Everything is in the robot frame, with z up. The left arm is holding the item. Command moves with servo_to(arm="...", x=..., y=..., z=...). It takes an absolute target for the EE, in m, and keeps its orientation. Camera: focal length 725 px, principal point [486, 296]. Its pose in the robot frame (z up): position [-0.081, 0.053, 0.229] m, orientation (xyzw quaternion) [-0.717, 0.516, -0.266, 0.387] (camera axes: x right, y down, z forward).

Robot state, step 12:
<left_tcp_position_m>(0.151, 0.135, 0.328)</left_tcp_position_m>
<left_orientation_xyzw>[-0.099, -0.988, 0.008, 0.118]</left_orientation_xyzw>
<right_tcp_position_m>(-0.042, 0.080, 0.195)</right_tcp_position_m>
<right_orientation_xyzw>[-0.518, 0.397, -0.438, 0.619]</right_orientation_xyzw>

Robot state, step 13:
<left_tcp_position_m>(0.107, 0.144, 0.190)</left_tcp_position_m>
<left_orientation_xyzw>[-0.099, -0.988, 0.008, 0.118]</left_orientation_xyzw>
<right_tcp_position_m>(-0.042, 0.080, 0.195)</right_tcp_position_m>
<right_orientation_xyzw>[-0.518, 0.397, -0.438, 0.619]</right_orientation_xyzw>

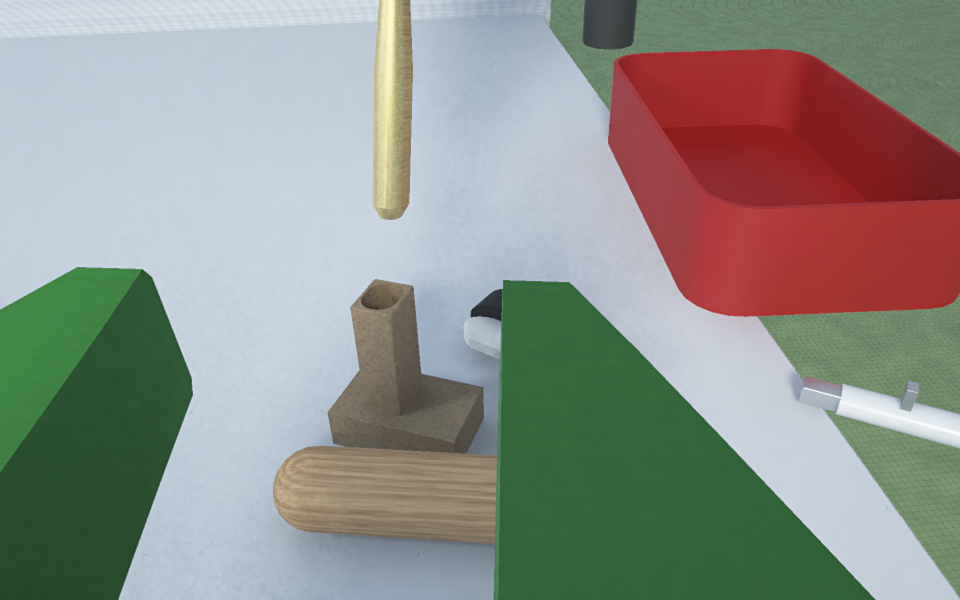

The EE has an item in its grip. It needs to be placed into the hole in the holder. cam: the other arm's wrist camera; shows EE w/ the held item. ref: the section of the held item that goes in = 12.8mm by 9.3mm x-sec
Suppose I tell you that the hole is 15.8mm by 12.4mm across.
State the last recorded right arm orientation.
[-0.518, 0.397, -0.438, 0.619]

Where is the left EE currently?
(0.107, 0.144, 0.190)

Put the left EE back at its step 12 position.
servo_to(arm="left", x=0.151, y=0.135, z=0.328)

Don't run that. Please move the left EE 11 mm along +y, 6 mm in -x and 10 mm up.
servo_to(arm="left", x=0.101, y=0.155, z=0.200)
